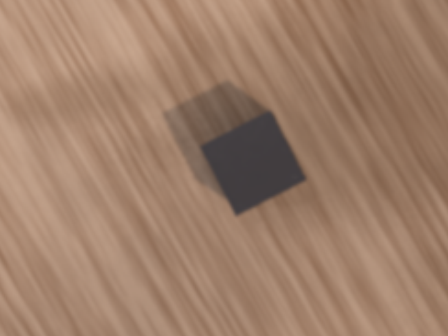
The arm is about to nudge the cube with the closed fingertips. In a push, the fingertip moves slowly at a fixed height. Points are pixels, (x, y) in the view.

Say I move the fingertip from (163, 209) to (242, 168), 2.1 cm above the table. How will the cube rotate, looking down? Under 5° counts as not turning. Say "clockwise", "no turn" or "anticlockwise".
no turn
